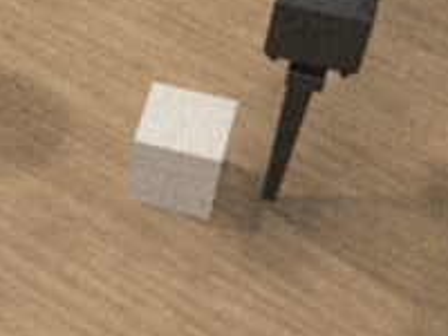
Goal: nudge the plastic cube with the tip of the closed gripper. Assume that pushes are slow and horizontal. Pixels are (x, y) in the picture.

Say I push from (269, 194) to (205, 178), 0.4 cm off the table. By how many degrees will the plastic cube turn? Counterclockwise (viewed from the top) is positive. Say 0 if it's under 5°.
0
